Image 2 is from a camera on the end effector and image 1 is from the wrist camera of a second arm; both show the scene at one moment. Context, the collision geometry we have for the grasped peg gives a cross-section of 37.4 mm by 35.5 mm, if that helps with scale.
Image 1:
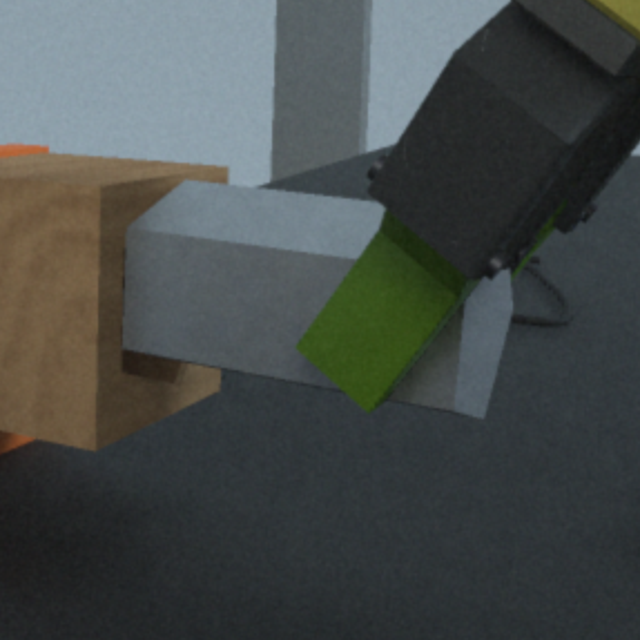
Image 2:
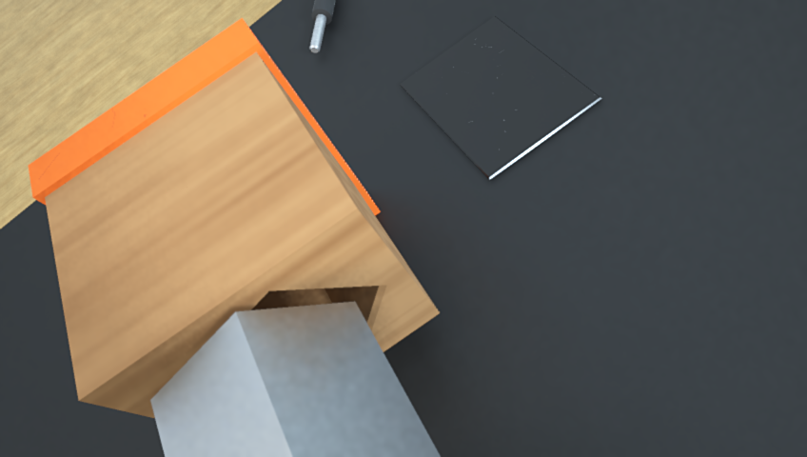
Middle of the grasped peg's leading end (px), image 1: (166, 276)
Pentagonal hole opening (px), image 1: (166, 299)
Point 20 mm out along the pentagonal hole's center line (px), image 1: (256, 311)
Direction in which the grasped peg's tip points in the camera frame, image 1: [-0.85, -0.15, 0.51]
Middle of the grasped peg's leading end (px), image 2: (266, 361)
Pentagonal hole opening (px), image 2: (295, 348)
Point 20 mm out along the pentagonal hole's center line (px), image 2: (337, 441)
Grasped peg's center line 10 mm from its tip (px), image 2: (285, 410)
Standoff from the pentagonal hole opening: 2 mm
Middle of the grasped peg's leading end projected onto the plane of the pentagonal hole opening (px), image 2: (262, 352)
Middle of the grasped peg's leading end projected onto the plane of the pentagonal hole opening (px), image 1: (157, 274)

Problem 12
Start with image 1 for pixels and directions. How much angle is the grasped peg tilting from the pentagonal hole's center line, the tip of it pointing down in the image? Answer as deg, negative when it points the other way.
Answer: -1

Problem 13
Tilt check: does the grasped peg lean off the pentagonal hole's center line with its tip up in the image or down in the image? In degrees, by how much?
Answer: 1° up

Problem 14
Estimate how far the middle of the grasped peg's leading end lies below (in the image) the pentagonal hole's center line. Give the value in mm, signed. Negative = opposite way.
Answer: -5

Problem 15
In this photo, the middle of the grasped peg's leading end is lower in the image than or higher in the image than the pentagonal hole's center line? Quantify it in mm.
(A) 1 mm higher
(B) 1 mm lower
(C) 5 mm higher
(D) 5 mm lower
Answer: C

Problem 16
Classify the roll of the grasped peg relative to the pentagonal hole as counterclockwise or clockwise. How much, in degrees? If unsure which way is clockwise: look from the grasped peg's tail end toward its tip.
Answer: 0°

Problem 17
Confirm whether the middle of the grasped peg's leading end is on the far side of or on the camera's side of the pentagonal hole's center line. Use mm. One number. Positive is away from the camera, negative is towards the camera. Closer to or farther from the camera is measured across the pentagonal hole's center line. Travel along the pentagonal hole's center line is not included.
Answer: -5

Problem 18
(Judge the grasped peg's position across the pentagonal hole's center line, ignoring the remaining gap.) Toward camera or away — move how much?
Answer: 5 mm away from the camera.
